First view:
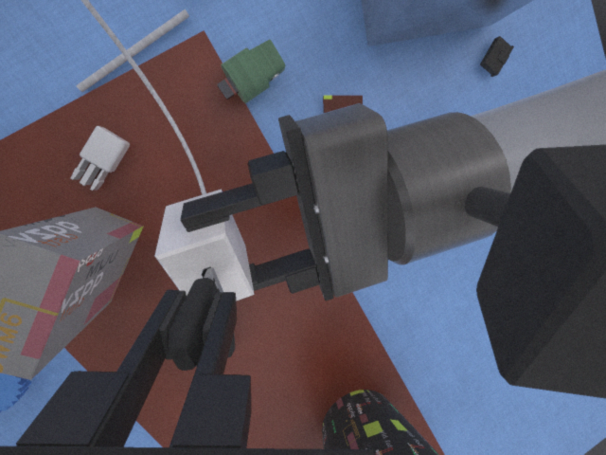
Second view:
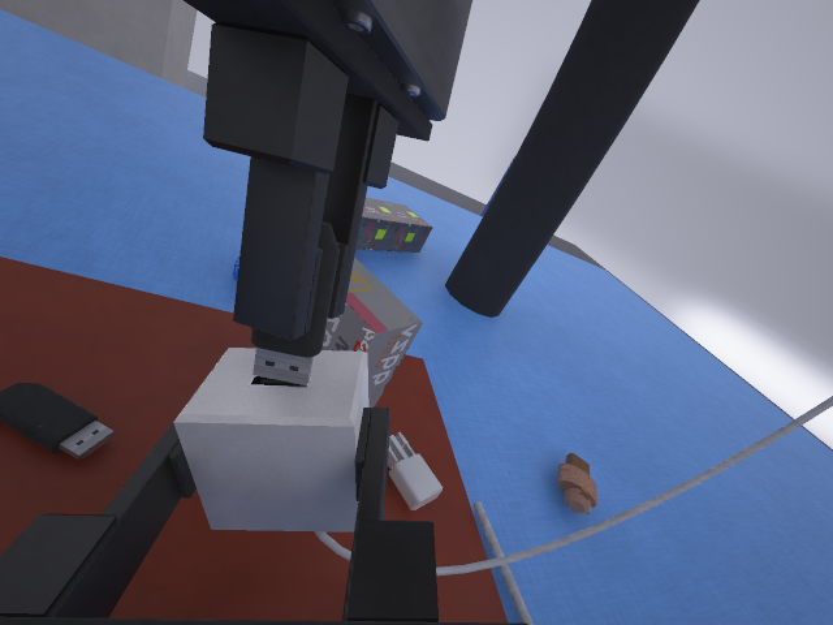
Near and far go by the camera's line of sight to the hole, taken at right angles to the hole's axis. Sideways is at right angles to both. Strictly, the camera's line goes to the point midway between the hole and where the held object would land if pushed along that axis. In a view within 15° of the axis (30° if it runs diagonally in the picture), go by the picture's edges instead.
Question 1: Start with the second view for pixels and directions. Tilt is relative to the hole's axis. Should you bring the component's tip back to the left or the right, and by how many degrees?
The right, 15°
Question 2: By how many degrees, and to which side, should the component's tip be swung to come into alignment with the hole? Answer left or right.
15 degrees, right
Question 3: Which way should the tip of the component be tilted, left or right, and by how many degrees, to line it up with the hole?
Right, 15 degrees
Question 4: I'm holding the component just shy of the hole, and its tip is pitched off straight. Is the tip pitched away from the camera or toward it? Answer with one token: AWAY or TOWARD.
TOWARD
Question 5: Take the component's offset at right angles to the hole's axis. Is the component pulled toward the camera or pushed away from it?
pulled
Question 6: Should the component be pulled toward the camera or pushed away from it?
pushed
